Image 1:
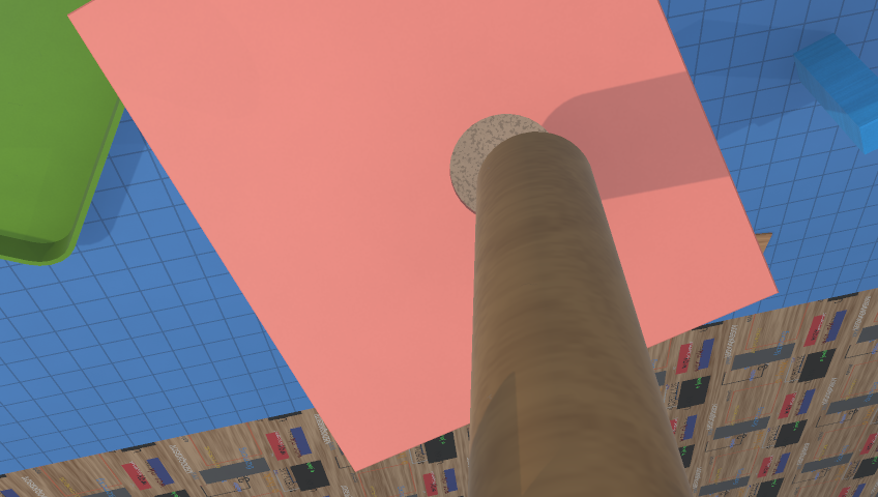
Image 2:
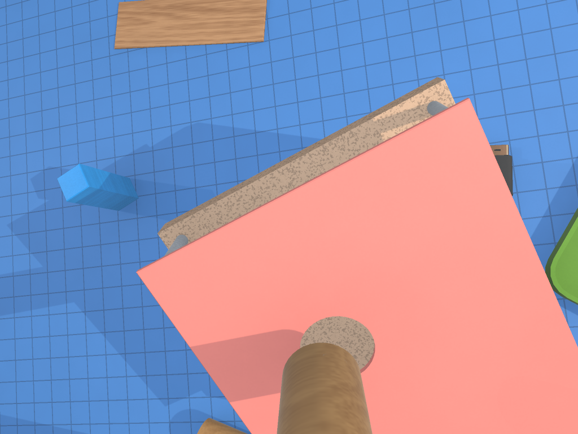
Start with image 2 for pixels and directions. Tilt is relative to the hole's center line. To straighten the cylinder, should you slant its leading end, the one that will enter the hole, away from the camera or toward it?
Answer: toward
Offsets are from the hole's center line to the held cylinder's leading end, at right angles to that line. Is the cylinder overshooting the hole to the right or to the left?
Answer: left
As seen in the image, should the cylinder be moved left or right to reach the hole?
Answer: Right
